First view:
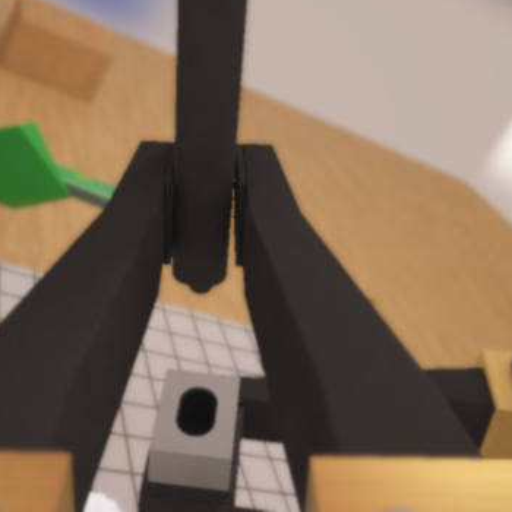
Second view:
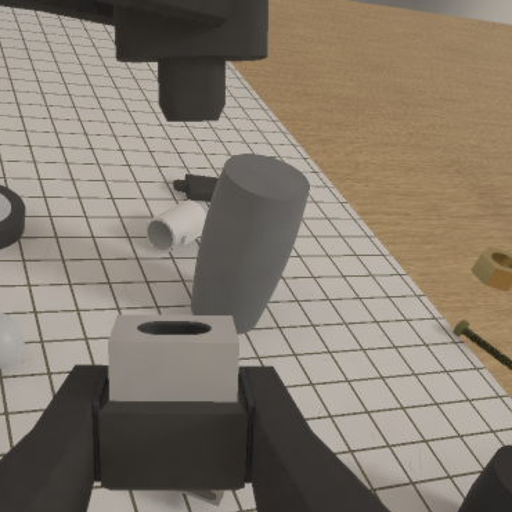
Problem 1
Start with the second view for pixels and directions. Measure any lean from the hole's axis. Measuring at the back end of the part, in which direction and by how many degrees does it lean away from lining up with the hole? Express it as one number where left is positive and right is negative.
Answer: +2°
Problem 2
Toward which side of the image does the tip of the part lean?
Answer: Right
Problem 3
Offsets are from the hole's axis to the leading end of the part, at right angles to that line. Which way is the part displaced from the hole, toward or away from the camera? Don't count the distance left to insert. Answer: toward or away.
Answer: away
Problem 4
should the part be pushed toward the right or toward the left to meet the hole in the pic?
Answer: toward the left
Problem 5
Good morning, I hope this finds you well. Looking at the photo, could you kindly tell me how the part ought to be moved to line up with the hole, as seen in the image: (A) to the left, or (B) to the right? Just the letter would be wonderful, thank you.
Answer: A
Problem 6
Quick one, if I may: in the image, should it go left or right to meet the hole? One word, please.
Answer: left
